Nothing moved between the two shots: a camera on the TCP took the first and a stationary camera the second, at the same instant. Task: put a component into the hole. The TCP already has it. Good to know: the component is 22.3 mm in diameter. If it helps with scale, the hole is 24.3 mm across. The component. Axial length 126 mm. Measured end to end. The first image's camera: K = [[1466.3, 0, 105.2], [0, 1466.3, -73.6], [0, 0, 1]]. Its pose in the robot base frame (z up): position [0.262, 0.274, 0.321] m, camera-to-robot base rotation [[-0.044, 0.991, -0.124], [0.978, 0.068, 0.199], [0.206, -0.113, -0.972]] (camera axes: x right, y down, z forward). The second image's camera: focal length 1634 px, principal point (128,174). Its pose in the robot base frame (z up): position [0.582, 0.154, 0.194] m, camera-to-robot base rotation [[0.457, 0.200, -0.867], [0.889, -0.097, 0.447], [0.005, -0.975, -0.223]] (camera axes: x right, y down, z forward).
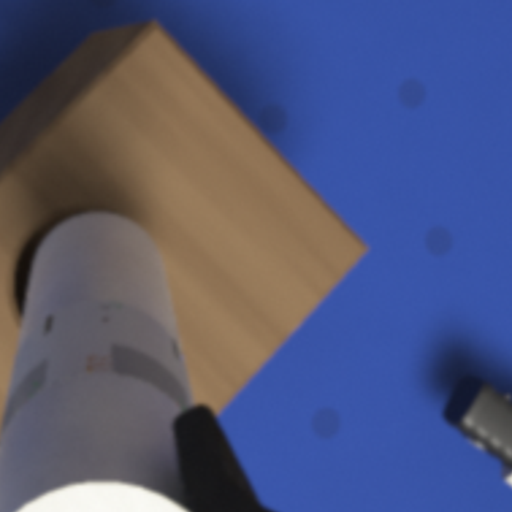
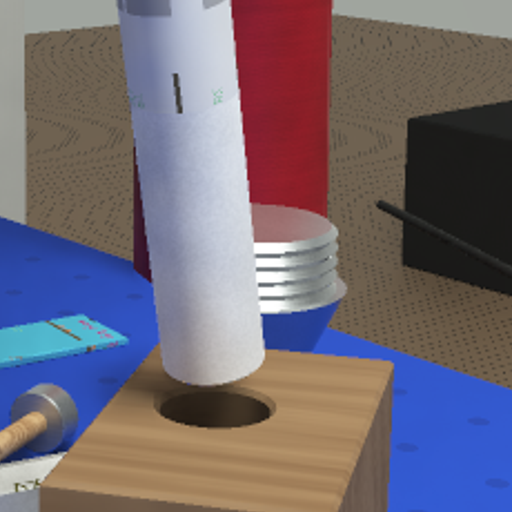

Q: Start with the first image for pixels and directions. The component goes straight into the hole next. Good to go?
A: No. Tilt the component's back end 11.4° to the right and 5.6° toward the top of the picture, pivoting on its leading end. Shift the component 0.8 mm to the left and 1.9 mm toward the bottom of the picture. Then guide it straight in.
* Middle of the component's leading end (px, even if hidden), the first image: (98,277)
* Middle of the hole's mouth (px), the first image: (83,283)
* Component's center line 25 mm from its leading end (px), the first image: (98,314)
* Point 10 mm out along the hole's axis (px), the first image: (94,290)
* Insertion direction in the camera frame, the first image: [-0.21, 0.11, 0.97]
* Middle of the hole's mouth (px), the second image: (215,405)
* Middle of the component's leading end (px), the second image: (214,361)
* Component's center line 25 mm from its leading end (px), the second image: (202,259)
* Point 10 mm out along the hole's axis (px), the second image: (215,361)
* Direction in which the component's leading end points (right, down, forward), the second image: [0.12, 0.91, 0.40]
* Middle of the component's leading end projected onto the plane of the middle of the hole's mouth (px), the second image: (213,402)
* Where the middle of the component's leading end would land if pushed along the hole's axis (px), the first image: (87,271)
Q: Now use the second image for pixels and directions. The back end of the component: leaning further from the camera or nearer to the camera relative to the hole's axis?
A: Nearer
